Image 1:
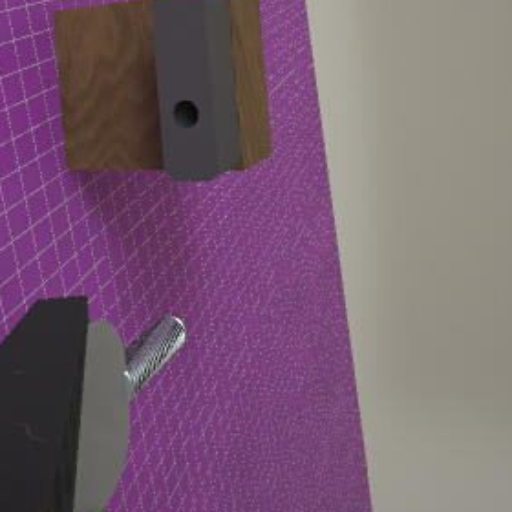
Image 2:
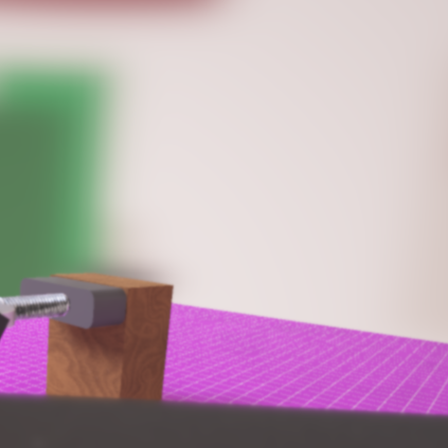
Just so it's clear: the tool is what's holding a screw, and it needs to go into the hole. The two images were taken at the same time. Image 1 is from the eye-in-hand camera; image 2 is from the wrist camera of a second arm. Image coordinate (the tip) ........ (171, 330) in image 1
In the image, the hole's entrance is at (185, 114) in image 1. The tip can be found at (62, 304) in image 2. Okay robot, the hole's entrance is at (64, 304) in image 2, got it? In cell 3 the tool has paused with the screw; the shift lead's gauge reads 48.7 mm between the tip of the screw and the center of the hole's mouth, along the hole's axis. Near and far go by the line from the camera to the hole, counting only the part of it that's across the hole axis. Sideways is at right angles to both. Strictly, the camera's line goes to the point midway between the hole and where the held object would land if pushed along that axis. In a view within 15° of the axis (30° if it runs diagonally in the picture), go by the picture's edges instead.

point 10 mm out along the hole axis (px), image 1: (174, 117)
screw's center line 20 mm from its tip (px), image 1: (139, 362)
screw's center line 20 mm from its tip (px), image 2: (24, 307)
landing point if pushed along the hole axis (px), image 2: (140, 298)
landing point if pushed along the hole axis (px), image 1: (229, 274)
